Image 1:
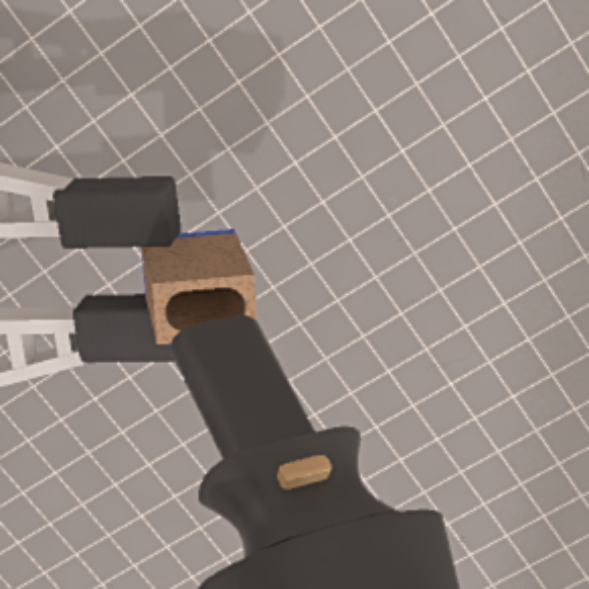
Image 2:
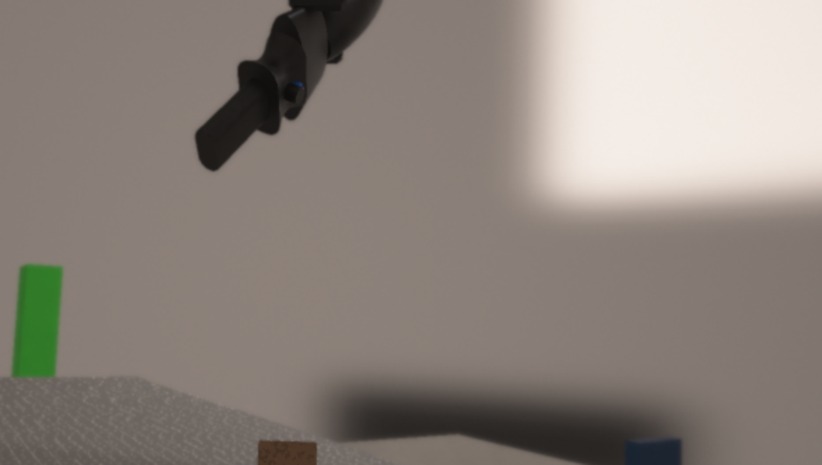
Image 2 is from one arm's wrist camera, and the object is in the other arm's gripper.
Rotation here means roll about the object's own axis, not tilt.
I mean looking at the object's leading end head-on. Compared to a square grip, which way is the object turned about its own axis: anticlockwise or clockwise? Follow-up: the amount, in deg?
anticlockwise, 15°
